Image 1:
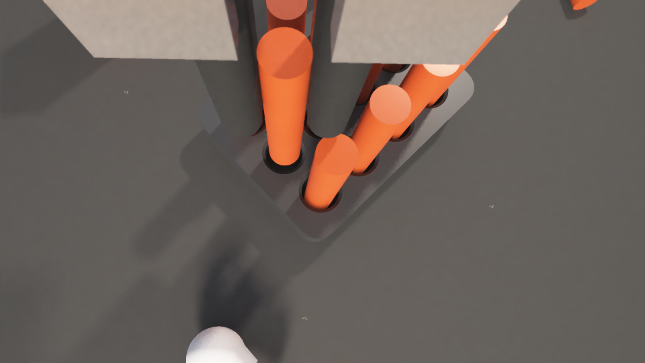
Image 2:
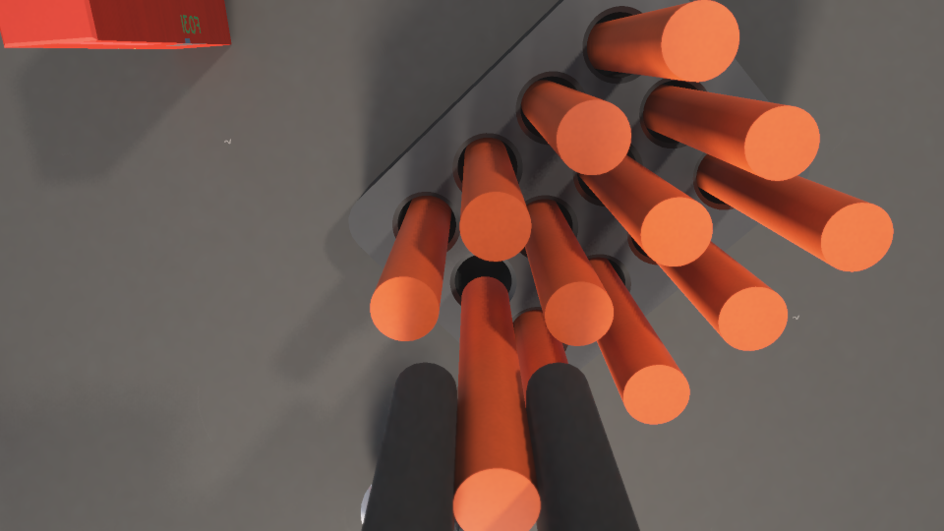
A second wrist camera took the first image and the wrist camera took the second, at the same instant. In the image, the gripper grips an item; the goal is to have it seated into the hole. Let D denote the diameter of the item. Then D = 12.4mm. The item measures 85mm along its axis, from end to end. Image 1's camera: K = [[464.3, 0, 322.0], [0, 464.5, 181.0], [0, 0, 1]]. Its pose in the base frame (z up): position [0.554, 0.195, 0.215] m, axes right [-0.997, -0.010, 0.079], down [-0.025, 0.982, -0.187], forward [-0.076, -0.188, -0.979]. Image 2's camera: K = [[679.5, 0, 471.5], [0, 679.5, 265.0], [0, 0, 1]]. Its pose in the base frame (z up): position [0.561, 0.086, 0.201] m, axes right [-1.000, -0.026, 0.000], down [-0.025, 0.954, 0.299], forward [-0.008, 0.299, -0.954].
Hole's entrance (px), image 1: x=283, y=152
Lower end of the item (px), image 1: x=284, y=150
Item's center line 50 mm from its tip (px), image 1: x=284, y=107
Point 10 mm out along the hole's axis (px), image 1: x=283, y=146
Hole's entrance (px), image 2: x=483, y=282
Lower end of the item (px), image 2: x=485, y=299
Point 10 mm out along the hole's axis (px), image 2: x=483, y=295
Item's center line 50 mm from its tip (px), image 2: x=490, y=389
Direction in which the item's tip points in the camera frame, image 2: [0.00, -0.30, 0.95]
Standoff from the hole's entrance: 0.0094 m
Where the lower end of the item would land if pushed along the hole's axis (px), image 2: x=484, y=287
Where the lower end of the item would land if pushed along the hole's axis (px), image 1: x=284, y=155
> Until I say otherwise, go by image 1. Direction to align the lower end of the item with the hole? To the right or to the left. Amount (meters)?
Left, 0.0004 m
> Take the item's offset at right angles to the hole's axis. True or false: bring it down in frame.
False
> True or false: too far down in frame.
True
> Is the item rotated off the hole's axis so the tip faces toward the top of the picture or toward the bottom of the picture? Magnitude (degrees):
0°
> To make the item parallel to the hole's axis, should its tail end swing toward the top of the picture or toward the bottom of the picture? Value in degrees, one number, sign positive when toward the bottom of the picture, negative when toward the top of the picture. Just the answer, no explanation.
0
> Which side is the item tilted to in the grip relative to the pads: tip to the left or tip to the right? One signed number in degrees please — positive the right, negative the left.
0
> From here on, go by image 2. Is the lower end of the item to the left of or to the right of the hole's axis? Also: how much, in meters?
Right, 0.0003 m
